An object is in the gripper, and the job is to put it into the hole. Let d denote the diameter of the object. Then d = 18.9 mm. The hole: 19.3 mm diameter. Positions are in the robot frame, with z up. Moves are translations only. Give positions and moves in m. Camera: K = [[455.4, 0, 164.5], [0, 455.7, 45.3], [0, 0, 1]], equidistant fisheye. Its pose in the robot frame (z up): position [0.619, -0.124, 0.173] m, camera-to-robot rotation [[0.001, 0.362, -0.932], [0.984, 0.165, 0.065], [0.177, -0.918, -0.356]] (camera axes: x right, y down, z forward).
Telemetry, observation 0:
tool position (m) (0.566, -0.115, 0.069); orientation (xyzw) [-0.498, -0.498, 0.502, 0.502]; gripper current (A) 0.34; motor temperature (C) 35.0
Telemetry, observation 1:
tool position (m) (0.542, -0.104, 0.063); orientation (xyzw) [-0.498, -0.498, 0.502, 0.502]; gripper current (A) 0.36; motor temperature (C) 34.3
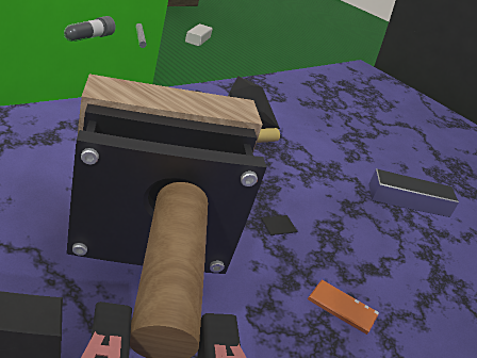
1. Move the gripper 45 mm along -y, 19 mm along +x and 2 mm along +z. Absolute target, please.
(0.561, -0.149, 0.065)
